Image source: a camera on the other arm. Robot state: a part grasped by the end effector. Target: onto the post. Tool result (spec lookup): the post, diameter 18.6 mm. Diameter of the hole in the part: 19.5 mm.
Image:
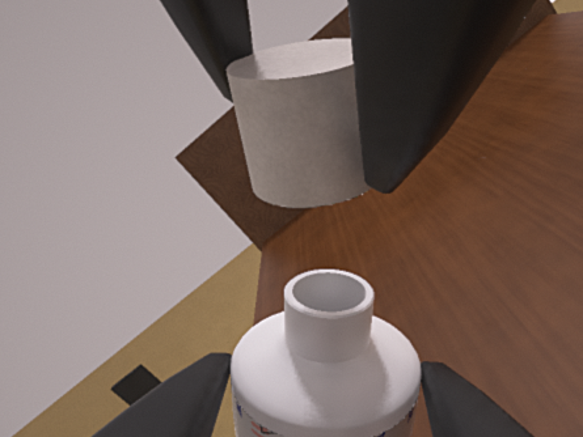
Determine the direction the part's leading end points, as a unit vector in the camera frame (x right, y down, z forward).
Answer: [0.13, 0.82, 0.56]
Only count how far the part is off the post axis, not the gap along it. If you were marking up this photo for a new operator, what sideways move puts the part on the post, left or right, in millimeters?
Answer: Right, 2.9 mm
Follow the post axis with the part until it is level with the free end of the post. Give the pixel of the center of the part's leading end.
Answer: [315, 293]
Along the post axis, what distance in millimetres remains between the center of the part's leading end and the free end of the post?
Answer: 24.9 mm
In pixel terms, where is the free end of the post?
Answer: [329, 291]
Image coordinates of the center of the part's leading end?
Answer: [318, 177]
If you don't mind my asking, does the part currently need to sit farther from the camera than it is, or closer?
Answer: farther
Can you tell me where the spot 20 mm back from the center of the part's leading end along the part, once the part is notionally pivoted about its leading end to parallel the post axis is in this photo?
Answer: [321, 58]
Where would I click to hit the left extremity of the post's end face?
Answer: [284, 289]
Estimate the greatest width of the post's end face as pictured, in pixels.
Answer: 90 px
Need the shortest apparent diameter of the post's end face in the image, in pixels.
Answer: 48 px
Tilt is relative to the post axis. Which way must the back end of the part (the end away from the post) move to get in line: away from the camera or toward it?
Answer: Away from the camera
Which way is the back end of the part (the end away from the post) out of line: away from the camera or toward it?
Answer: Toward it
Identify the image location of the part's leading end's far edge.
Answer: [319, 152]
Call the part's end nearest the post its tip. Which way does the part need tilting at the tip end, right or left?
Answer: Left
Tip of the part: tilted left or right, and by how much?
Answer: Right by 9°
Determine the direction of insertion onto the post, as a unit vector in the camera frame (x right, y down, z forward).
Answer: [-0.03, 0.86, 0.52]
